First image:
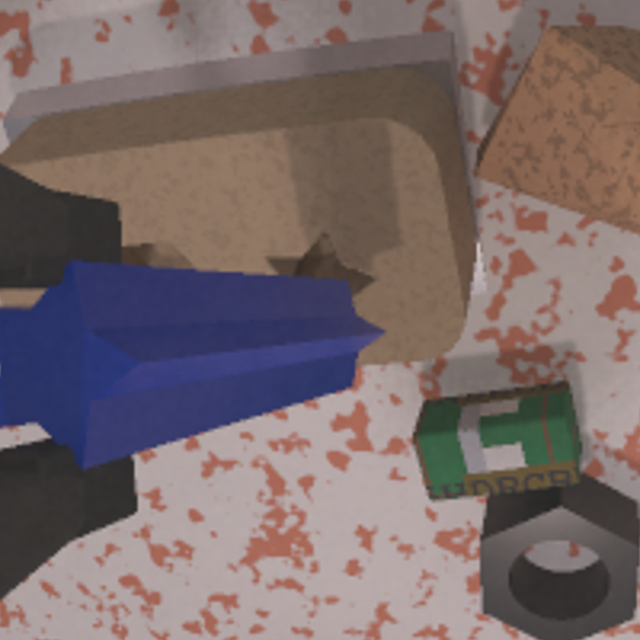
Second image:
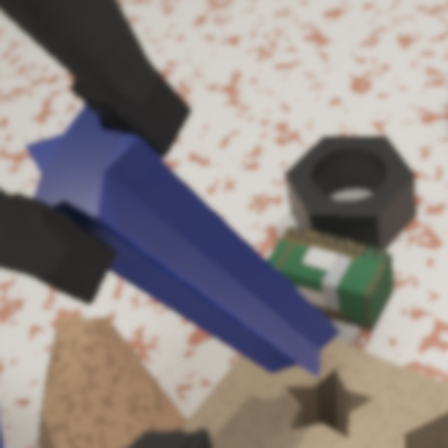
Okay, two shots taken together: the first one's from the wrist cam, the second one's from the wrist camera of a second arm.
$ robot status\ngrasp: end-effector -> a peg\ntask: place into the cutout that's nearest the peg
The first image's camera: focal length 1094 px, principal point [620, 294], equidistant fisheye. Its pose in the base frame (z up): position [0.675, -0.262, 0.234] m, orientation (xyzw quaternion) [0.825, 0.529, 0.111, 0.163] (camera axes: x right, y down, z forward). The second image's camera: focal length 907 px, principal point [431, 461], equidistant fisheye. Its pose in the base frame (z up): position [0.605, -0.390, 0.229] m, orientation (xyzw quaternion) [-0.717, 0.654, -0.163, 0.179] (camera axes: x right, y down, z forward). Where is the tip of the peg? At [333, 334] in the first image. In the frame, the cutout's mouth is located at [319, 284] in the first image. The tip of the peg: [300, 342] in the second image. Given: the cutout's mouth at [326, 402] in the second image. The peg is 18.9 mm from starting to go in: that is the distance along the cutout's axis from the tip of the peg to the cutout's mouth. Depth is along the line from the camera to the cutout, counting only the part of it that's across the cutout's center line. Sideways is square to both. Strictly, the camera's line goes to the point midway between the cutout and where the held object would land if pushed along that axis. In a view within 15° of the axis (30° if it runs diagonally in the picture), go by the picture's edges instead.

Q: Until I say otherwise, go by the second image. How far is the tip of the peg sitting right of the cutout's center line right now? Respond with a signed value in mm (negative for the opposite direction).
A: -5.9
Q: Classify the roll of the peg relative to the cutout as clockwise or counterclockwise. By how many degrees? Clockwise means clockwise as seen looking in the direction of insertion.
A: clockwise, 2°
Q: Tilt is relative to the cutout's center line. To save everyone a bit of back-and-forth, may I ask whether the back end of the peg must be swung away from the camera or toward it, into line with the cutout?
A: Away
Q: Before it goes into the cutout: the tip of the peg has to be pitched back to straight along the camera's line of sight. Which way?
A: Toward the lens
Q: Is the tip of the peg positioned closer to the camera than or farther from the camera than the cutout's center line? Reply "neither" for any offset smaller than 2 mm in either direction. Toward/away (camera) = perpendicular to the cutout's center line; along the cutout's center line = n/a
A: farther
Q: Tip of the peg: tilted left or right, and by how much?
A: Right by 17°
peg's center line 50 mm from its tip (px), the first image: [241, 344]
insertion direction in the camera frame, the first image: [-0.02, -0.54, 0.84]
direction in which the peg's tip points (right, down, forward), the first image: [0.02, 0.01, 1.00]
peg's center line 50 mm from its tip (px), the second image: [222, 279]
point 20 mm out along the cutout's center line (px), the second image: [325, 348]
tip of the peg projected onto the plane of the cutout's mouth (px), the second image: [303, 392]
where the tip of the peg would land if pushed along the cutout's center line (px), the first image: [351, 282]
